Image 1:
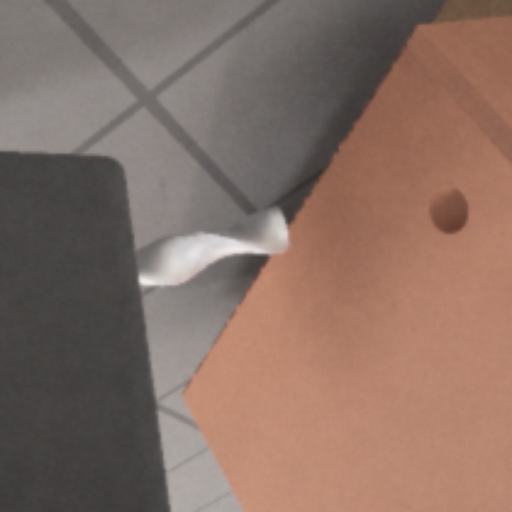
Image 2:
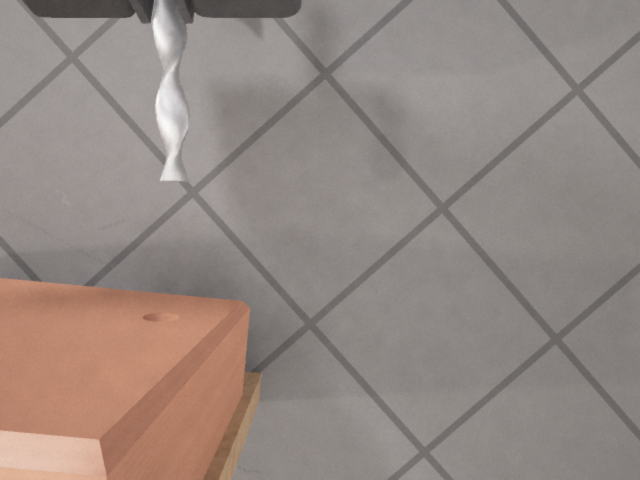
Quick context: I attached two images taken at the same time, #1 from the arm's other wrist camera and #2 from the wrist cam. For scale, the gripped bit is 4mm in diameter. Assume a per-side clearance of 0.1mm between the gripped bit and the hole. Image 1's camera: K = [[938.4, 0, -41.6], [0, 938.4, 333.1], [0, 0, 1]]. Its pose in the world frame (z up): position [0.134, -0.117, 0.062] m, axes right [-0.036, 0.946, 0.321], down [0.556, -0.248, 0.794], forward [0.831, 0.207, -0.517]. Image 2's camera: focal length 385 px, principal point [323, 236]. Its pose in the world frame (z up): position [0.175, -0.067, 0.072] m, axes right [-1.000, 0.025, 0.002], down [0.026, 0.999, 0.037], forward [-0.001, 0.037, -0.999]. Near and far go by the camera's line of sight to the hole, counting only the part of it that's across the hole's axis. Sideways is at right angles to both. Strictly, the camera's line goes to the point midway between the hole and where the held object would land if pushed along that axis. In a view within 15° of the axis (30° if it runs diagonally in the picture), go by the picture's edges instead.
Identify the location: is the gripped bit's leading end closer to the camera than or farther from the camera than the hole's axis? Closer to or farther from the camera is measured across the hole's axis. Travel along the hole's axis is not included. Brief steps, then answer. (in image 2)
Image 2: leading end at [175, 181], hole at [161, 317]
Image 1: leading end at [280, 228], hole at [448, 210]
Let g be the gap along the axis, d the offset away from image 2's camera, and s the offset to the right in image 2
s ≈ 0.3 mm
In image 2 it looks 16.9 mm out along the axis: 0.97 g + 0.26 d = 16.9
In image 1 it looks -1.0 mm across the axis (down is positive): -0.55 d - 0.83 s = -1.0
Solving: g = 17.1 mm, d = 1.4 mm
So: farther
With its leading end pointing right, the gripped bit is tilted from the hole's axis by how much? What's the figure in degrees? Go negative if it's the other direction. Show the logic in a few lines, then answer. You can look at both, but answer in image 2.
Leading end at [175, 181]
20 mm back along its center line: [169, 16]
If it were straight, that would be at [188, 21]
The difference has a component of 19.0 px left
At about 8.88 px/mm, that's 19.0 / 8.88 = 2.1 mm
Its rear end leans asin(2.1 / 20) = 6° that way, so its leading end points right
So: 6
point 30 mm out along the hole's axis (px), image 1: [154, 263]
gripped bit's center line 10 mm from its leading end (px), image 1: [177, 259]
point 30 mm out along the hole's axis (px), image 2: [180, 75]
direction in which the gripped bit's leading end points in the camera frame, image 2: [0.00, 1.00, 0.09]
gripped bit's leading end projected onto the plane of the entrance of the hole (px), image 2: [164, 314]
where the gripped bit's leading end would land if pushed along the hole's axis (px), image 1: [439, 201]
